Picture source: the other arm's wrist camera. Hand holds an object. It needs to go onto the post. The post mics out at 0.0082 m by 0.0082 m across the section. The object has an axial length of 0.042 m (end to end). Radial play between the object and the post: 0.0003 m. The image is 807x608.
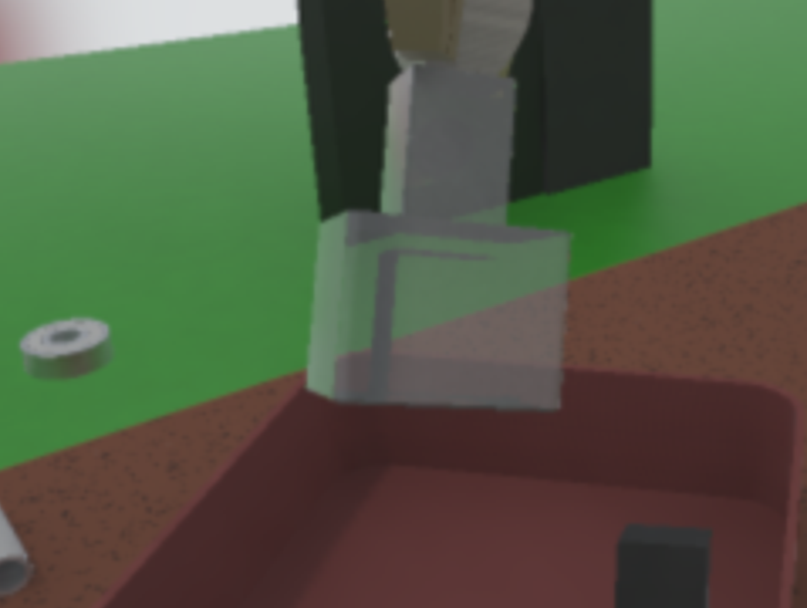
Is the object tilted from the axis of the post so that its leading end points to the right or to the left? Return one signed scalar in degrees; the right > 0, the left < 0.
-1
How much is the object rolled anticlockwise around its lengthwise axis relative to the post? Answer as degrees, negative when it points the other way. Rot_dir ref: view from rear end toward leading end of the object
29
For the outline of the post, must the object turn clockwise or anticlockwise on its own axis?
Clockwise
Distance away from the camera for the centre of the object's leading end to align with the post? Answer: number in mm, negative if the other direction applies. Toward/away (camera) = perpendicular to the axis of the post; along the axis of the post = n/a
4.9
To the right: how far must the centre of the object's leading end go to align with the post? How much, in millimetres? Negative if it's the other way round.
22.0
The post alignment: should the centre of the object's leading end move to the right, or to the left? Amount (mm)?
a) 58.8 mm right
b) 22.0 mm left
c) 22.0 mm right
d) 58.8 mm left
c
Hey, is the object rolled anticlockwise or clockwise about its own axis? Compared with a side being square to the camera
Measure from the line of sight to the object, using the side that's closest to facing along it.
Anticlockwise
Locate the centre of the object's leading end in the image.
(427, 400)
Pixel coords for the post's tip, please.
(666, 534)
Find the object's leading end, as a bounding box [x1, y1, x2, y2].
[304, 388, 564, 412]
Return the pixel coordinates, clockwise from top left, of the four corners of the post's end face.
(627, 523), (711, 528), (708, 547), (617, 541)
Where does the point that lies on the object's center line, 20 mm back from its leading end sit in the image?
(445, 173)
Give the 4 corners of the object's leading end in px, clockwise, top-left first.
(304, 388), (501, 396), (564, 412), (334, 403)
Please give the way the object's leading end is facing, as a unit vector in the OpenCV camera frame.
[-0.06, 1.00, -0.06]
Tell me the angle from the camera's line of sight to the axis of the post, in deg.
78°
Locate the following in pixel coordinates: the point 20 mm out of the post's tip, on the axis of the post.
(675, 320)
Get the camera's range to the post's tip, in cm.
11.1 cm
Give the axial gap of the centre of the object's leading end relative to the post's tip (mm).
12.2 mm
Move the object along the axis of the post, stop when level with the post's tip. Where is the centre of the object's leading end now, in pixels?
(421, 539)
